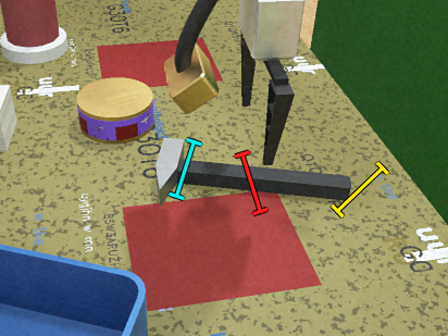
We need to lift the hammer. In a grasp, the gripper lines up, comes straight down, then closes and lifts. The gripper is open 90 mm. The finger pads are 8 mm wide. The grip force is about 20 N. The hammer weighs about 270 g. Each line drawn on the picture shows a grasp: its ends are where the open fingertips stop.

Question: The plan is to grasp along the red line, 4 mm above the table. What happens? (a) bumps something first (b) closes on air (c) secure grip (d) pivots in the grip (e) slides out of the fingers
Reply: d
